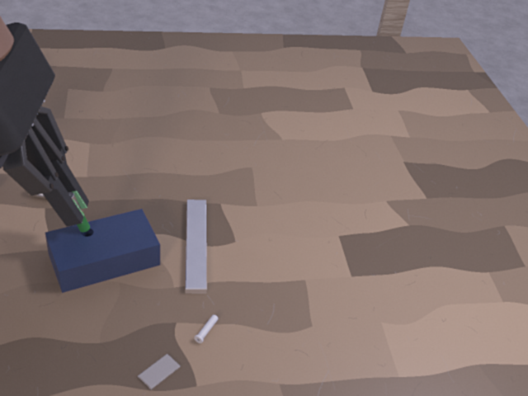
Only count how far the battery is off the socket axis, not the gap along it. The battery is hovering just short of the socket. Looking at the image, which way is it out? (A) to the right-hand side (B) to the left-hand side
B
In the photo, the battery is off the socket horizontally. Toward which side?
The left side
